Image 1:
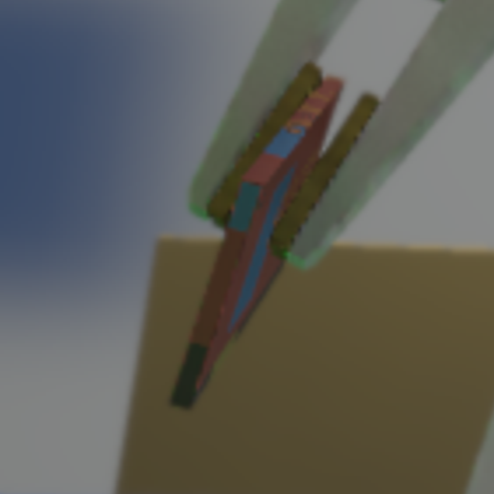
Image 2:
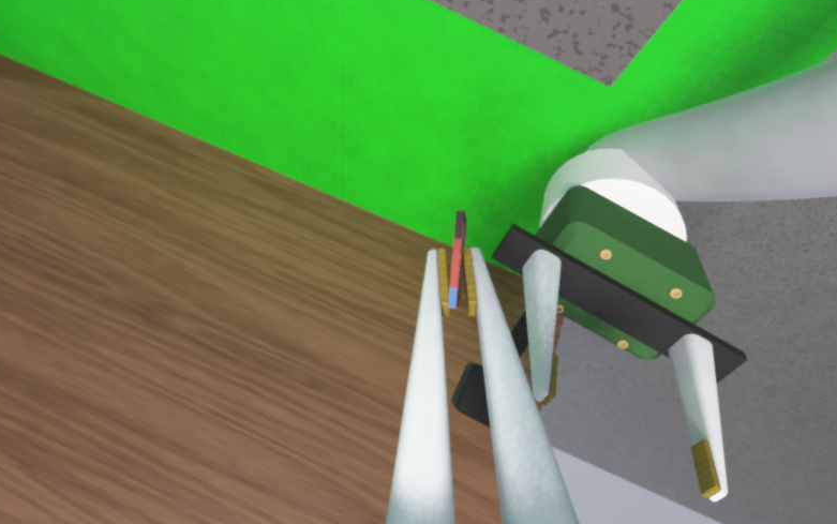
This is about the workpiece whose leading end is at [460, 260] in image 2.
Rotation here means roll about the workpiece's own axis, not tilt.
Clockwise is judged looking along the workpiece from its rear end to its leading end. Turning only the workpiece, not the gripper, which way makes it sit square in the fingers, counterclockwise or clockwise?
counterclockwise

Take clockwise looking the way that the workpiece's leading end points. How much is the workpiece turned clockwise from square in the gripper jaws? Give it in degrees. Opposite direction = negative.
+8

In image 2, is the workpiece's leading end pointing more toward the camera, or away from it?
away
